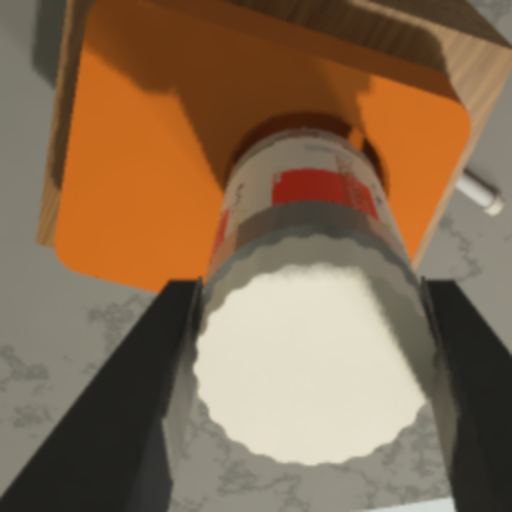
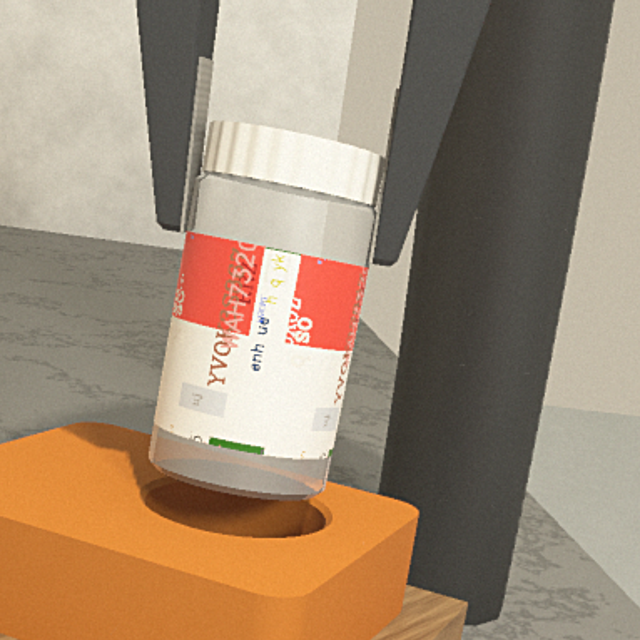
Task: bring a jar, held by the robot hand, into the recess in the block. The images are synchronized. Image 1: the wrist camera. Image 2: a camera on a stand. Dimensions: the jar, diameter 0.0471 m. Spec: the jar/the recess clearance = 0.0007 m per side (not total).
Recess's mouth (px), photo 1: (306, 189)
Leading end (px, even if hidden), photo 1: (303, 203)
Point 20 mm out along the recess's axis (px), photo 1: (306, 219)
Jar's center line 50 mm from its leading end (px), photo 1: (309, 278)
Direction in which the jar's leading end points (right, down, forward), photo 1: [-0.04, -0.41, 0.91]
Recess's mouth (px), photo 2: (236, 503)
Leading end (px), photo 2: (236, 478)
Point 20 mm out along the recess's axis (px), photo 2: (246, 431)
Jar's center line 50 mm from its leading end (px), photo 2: (270, 290)
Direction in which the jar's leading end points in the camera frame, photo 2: [-0.20, 0.96, 0.19]
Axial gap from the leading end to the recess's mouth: 7.3 mm
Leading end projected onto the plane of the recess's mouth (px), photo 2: (232, 504)
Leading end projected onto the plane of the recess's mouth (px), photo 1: (303, 192)
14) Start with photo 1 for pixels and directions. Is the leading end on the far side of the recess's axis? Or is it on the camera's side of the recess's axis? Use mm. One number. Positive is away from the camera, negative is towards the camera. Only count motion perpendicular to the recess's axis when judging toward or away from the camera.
1.1
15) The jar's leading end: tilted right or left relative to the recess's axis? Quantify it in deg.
Left, 2.0°
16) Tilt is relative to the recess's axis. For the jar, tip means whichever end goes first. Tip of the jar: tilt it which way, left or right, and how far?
2.0° to the right
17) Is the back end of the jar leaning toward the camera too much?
Yes
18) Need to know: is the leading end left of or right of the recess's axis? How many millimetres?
Left, 0.9 mm
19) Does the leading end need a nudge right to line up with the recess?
Yes
